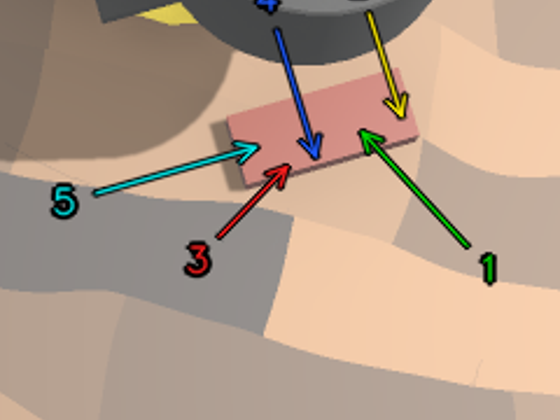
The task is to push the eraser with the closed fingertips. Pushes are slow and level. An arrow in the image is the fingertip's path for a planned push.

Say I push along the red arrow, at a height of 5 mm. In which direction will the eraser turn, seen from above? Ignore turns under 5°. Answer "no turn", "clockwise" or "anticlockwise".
clockwise
